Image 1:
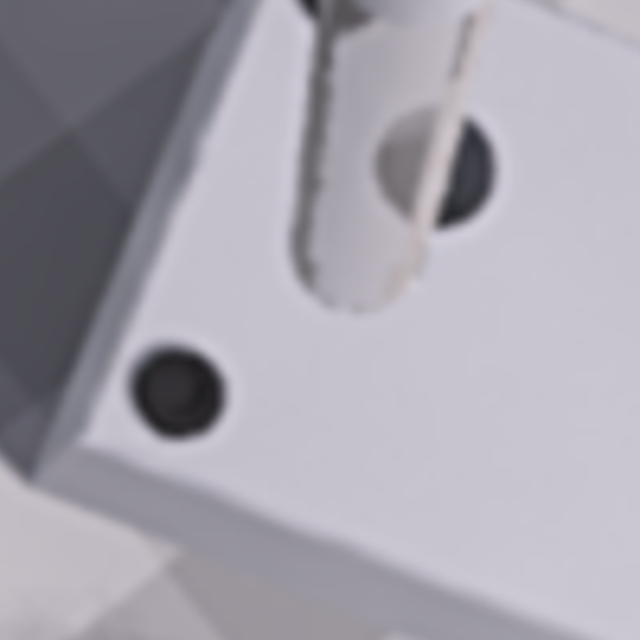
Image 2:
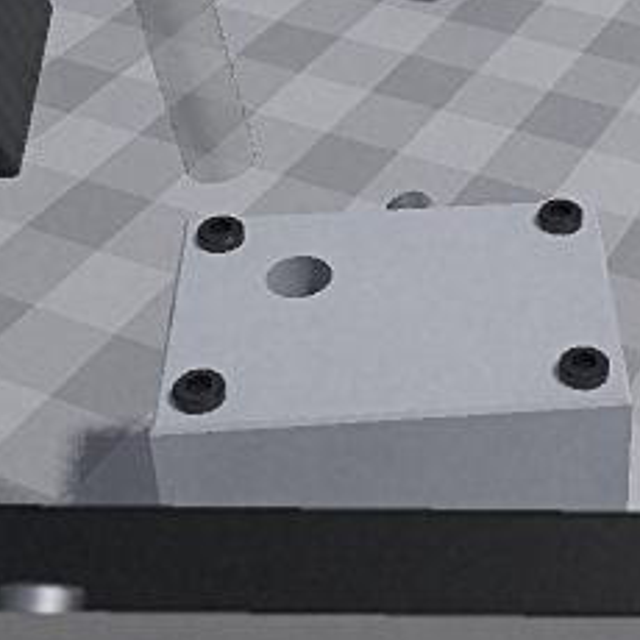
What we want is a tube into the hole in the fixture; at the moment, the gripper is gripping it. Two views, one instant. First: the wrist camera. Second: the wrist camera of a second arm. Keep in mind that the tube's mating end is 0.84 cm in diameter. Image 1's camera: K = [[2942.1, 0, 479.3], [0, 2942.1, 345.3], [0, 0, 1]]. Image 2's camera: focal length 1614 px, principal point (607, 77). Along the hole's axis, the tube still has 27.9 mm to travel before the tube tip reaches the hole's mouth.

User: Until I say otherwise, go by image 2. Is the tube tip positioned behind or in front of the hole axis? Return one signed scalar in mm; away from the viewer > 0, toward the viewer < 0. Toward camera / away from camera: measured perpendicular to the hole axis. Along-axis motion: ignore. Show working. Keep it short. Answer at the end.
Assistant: Image 2: leading end at (222, 167), hole at (299, 276)
Image 1: leading end at (355, 251), hole at (436, 167)
Let g be the gap along the axis, d the offset away from image 2's camera, and s the offset to the right in image 2
s ≈ -7.9 mm
In image 2 it looks 13.8 mm out along the axis: 0.78 g + 0.62 d + 0.01 s = 13.8
In image 1 it looks -7.1 mm out along the axis: 0.26 g + 0.8 d + 0.55 s = -7.1
Solving: g = 27.7 mm, d = -12.4 mm
So: -12.4

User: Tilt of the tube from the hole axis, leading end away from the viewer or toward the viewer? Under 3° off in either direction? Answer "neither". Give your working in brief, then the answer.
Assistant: If it were straight, the tube would be seen about 55° from end-on
It's seen about 64° from end-on
Its tail end leans 64 - 55 = 9° away from the viewer, so its leading end points toward the viewer
So: toward

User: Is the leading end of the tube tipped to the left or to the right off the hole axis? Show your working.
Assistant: Leading end at (222, 167)
10 mm back along its center line: (200, 92)
If it were straight, that would be at (214, 95)
The difference has a component of 13.2 px to the left
At about 8.96 px/mm, that's 13.2 / 8.96 = 1.5 mm
Its tail end leans asin(1.5 / 10) = 9° that way, so its leading end points to the right
So: right

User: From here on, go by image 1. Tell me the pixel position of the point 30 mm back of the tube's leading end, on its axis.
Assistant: (392, 68)

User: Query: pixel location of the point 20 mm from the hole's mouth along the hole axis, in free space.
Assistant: (498, 115)

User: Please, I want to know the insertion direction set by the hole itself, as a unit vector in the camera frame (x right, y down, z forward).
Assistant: [-0.21, 0.11, 0.97]

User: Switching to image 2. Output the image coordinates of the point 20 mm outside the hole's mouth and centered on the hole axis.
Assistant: (287, 154)

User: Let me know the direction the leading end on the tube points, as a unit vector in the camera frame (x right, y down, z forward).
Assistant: [0.15, 0.89, 0.44]

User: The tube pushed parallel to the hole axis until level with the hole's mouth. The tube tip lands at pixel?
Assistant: (244, 346)

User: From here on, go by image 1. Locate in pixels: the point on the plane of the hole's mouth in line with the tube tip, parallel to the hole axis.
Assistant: (287, 308)

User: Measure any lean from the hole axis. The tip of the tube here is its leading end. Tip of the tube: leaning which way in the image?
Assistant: Right

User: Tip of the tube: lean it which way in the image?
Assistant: Left

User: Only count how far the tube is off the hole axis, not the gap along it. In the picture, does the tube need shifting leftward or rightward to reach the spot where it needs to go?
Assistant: It needs shifting rightward.

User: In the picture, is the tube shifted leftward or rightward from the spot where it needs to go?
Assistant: It's shifted leftward.
